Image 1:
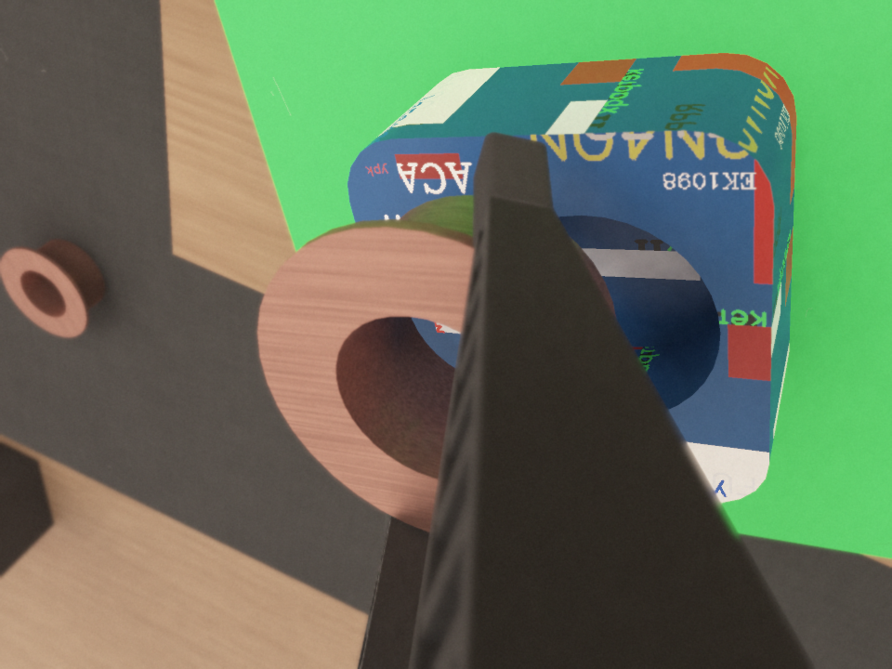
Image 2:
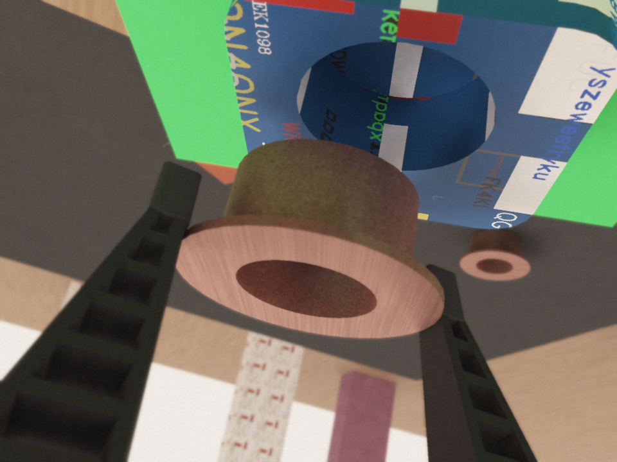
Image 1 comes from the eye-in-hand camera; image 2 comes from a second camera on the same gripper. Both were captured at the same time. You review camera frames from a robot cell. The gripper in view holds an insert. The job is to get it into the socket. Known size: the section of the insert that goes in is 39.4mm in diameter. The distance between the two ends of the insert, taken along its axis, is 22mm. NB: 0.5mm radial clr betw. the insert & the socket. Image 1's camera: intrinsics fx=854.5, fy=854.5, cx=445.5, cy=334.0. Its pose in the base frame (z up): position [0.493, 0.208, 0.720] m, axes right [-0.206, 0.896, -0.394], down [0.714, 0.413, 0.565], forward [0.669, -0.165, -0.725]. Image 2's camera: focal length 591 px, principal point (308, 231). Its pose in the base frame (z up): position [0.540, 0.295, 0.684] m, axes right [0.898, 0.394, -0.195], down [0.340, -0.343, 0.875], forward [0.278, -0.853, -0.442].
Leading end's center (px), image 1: (489, 312)
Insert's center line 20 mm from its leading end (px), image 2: (308, 280)
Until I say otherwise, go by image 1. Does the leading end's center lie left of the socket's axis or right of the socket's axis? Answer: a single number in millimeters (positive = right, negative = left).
-15.4
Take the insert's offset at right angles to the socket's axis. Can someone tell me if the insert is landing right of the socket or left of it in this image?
It's landing left of it.
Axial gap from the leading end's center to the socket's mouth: 14.7 mm
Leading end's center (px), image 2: (326, 195)
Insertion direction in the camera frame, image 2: [0.20, -0.88, 0.44]
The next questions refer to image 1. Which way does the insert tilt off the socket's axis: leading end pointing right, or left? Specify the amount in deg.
0°
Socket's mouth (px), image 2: (392, 115)
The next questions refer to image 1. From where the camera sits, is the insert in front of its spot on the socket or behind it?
in front
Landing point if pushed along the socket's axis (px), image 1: (521, 263)
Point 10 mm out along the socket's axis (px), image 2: (386, 154)
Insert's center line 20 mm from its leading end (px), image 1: (436, 393)
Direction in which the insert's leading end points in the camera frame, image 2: [0.20, -0.88, 0.44]
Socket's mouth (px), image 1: (594, 324)
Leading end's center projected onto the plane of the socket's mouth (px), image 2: (338, 139)
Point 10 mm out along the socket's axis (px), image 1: (577, 359)
